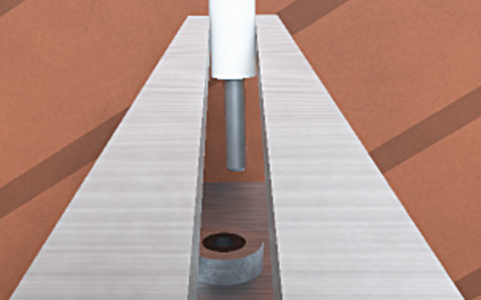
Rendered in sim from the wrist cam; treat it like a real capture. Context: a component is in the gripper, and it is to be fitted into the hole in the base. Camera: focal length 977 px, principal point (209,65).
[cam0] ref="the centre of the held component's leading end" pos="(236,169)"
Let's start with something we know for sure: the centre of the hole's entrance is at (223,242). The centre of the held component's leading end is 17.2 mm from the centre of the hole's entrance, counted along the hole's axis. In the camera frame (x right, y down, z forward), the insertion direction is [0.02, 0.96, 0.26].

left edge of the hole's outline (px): (213,242)
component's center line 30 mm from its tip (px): (232,11)
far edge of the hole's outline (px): (223,237)
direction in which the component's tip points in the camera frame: [0.03, 0.99, 0.13]
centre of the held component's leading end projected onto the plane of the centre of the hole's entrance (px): (237,253)
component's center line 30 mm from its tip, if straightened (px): (234,14)

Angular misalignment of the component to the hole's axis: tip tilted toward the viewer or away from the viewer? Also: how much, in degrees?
toward, 8°

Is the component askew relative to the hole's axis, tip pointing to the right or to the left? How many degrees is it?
right, 1°

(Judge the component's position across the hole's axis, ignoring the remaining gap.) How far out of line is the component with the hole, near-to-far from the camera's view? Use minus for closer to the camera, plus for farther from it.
-5 mm

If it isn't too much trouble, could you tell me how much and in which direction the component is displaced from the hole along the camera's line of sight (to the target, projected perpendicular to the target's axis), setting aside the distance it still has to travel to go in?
5 mm toward the camera
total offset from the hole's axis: 6 mm
